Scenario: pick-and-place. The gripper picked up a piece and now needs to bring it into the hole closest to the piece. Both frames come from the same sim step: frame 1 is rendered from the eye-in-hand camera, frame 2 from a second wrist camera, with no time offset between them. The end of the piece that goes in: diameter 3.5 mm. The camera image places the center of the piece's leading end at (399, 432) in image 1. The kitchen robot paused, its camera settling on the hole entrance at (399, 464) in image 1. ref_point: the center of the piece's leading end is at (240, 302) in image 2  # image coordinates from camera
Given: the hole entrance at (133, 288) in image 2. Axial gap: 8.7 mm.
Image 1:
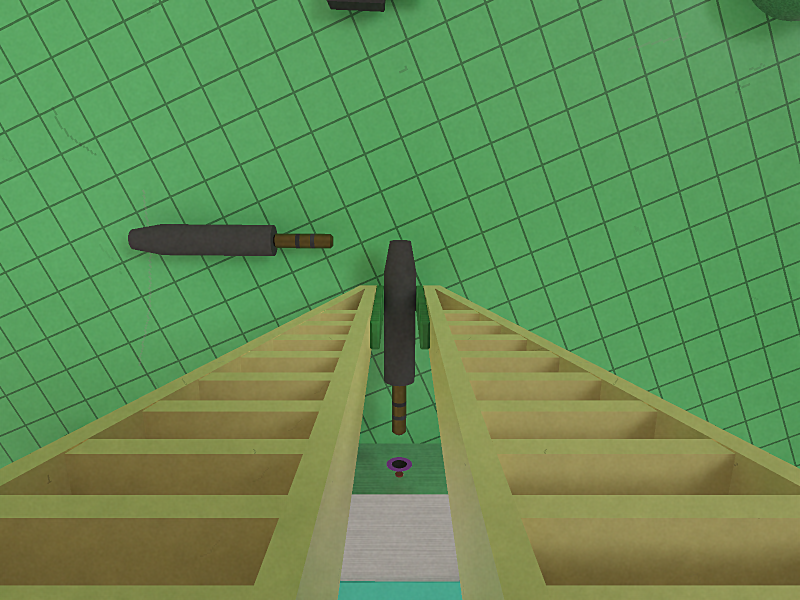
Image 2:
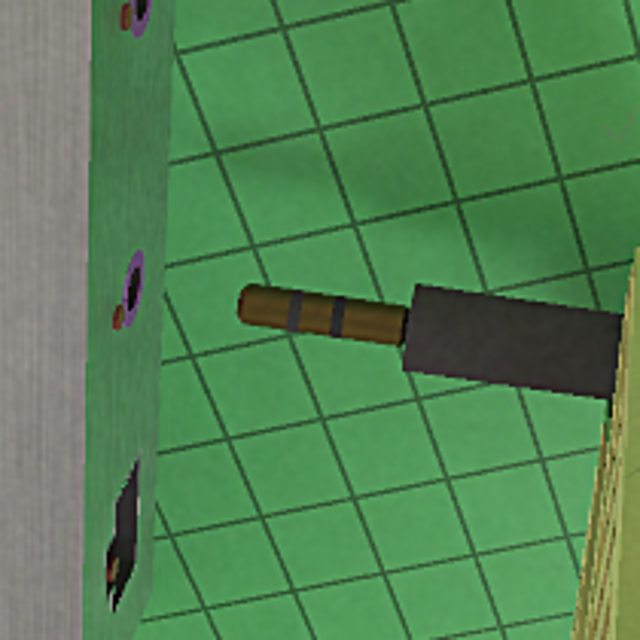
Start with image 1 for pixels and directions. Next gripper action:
It's lined up and straight, so guide it straight in.
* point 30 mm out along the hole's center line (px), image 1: (399, 351)
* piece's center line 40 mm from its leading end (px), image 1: (400, 274)
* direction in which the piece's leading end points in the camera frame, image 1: [-0.01, 0.97, 0.24]
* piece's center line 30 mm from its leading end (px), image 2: (598, 354)
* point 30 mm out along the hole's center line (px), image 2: (495, 340)
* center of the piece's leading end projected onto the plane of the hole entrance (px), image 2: (133, 287)
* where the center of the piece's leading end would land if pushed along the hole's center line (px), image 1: (398, 464)
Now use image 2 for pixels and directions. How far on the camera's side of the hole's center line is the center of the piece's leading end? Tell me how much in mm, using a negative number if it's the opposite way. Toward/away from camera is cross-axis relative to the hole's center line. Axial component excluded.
0.1
